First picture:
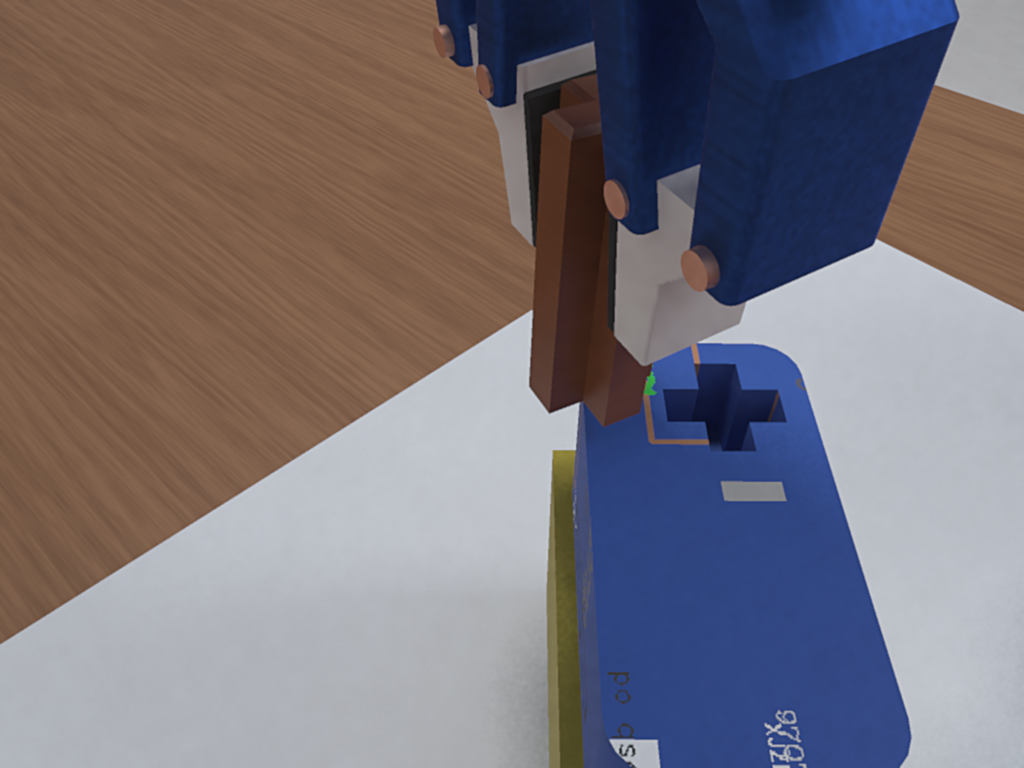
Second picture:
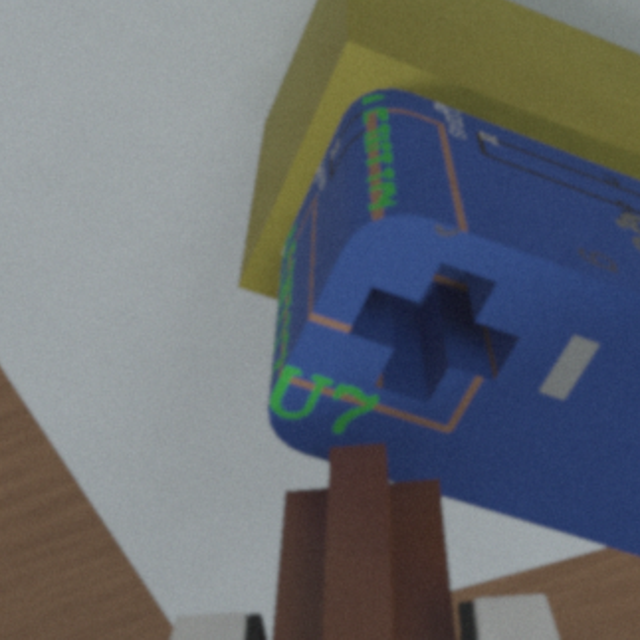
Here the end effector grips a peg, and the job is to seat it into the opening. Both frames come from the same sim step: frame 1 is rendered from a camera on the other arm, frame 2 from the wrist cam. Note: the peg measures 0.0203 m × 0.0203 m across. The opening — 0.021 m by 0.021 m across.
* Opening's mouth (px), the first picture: (723, 405)
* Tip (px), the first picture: (589, 385)
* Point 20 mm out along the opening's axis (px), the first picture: (745, 323)
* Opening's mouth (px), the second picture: (434, 335)
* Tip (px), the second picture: (364, 500)
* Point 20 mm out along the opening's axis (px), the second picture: (450, 448)
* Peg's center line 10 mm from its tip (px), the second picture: (365, 561)
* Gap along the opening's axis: 6 mm
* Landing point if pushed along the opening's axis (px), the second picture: (363, 468)
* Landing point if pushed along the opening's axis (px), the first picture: (587, 406)
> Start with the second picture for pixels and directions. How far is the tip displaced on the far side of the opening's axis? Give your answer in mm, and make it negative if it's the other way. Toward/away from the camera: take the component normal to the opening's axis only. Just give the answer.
22
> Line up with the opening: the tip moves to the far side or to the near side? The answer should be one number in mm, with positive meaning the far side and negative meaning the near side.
-22
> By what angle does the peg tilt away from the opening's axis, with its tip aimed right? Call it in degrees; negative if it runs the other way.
0.8
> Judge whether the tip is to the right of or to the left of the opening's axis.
Left
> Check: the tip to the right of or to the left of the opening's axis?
Left
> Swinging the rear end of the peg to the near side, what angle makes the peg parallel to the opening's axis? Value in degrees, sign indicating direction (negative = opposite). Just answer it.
-2.3
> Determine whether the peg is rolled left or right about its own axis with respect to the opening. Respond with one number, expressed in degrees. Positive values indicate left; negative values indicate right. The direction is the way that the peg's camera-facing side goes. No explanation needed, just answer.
28.4
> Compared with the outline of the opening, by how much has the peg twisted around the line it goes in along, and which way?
Anticlockwise, 28.4°.
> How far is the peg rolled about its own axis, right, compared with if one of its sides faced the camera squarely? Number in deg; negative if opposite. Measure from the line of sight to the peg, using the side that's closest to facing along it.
-4.9
